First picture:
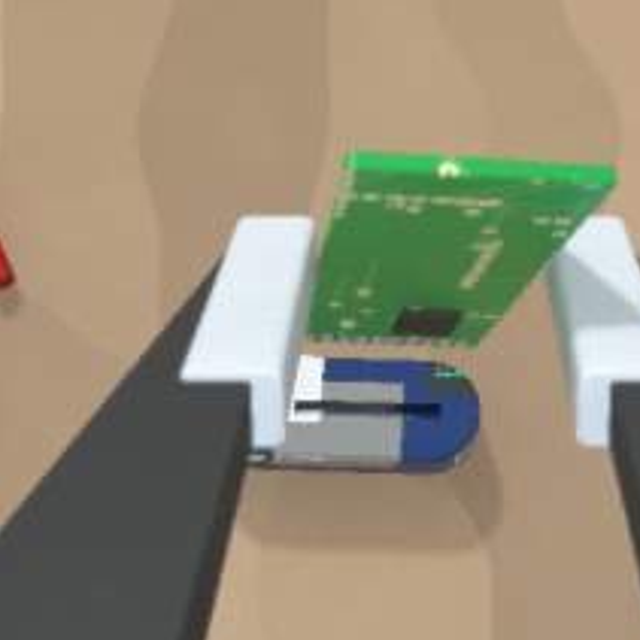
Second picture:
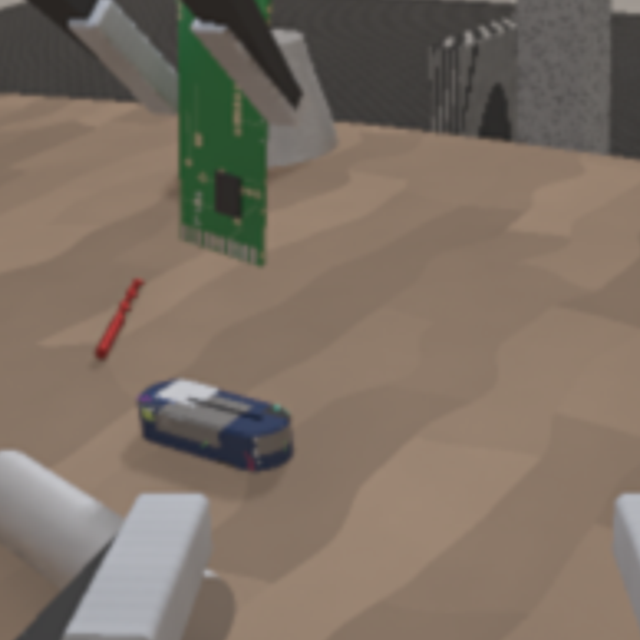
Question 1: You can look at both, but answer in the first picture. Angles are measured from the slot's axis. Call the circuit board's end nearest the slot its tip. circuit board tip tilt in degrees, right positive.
-9
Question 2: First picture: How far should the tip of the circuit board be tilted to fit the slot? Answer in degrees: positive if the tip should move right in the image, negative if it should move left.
+9°
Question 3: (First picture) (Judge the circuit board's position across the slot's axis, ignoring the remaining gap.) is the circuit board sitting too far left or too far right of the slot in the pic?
too far right
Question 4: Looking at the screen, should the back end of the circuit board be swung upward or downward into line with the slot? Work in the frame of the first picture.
upward
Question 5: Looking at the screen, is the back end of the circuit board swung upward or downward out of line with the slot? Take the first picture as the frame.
downward
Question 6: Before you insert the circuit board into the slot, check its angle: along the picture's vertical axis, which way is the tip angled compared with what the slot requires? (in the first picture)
Up
